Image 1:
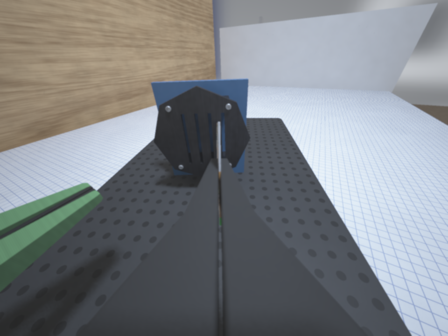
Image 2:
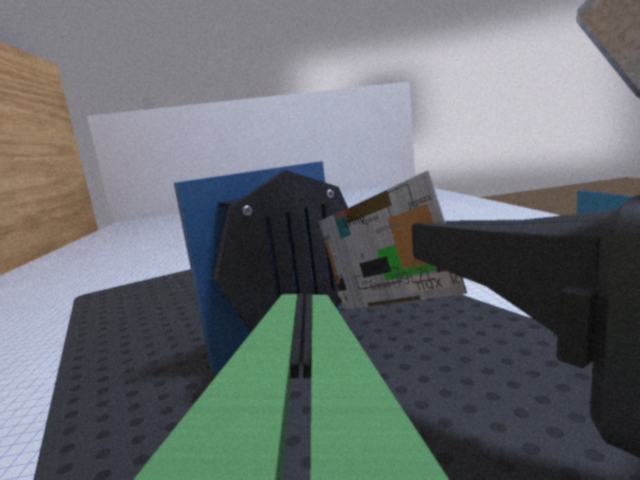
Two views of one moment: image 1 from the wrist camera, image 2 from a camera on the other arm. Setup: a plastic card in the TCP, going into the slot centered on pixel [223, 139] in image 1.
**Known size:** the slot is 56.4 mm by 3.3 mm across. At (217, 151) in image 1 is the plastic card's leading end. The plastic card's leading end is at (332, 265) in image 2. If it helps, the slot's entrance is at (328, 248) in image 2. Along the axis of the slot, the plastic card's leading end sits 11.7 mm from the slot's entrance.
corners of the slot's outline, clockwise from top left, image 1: (220, 112), (224, 112), (225, 162), (222, 162)
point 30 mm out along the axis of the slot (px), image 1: (224, 154)
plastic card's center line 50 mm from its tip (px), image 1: (218, 162)
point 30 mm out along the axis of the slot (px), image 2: (360, 256)
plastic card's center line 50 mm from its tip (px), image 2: (389, 248)
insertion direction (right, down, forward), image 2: [-0.58, -0.12, 0.80]
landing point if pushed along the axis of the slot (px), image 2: (320, 261)
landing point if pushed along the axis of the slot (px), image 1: (217, 145)
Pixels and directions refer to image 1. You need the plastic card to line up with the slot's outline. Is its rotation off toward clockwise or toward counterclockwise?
It's off toward clockwise.
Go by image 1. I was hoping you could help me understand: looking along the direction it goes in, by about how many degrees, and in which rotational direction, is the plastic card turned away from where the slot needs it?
2° clockwise
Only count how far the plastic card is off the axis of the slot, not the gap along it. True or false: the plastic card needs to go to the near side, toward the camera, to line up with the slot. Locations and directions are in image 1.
True
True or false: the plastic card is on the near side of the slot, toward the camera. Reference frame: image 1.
False
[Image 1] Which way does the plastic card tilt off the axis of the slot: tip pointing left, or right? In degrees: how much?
left, 2°
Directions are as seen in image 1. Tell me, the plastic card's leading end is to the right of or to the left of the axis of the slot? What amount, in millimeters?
left, 6.7 mm
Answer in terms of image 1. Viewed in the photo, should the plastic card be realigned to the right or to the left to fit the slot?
Right
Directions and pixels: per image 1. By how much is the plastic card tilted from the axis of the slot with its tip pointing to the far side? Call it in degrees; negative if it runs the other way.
19
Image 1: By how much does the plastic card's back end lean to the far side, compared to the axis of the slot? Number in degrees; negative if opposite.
-19
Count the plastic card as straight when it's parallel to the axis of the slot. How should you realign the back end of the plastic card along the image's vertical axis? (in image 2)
Tilt it down
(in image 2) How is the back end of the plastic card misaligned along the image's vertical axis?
Tilted up
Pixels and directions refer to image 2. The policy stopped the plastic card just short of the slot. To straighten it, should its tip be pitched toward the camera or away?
Its tip should be pitched toward the camera.
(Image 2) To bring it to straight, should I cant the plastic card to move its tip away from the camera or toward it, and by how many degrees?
Tip toward the camera, 7°
